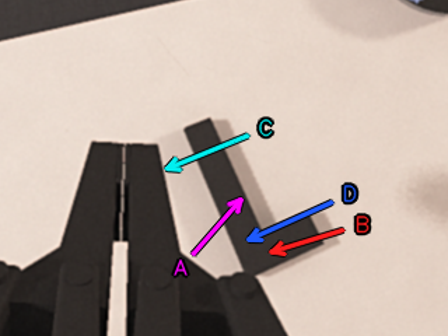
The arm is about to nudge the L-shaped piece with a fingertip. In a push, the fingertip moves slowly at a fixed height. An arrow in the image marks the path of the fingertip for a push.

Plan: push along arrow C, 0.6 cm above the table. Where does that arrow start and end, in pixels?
From (247, 135) to (167, 168)

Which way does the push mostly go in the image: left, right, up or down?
left

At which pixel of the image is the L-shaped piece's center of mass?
(242, 203)

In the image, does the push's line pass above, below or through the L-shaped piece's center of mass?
Above it

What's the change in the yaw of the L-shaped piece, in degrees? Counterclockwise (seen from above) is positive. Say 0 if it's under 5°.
49
